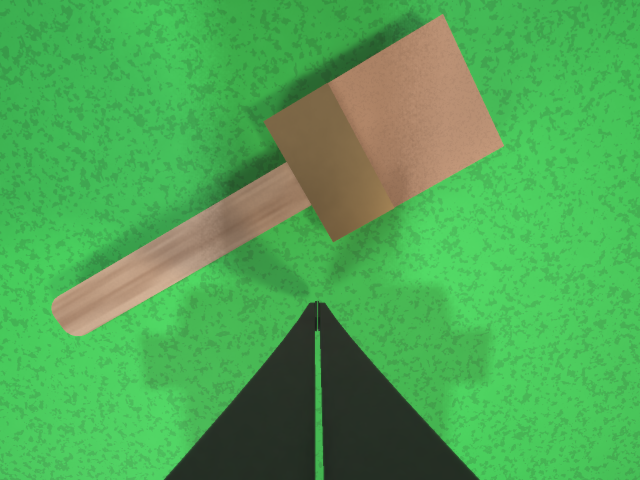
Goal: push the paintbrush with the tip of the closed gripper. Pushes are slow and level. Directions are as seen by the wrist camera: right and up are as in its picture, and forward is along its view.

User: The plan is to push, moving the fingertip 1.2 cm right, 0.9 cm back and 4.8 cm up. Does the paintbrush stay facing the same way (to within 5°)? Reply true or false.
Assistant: false

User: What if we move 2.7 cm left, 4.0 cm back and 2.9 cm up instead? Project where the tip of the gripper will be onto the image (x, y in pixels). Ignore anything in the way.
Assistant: (223, 231)
